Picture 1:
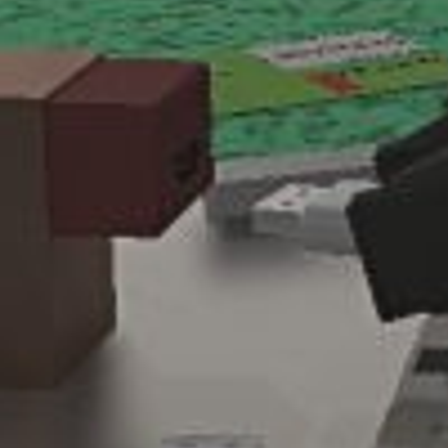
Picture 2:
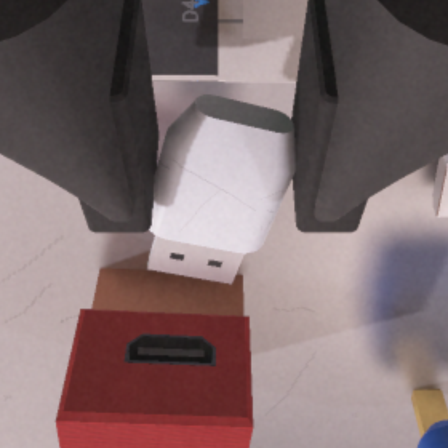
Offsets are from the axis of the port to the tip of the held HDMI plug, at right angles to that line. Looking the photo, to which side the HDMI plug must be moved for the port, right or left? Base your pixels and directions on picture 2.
Left
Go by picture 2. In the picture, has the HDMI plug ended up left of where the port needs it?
No
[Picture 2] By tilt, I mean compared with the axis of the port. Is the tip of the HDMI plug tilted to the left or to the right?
The tip is tilted to the left.
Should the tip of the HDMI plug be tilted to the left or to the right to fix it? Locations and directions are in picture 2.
The tip should be tilted to the right.
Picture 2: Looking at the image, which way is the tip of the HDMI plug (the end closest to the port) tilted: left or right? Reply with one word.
left
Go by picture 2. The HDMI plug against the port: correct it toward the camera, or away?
toward the camera
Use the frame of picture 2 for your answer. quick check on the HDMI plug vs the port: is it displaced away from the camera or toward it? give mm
away from the camera, 6.4 mm
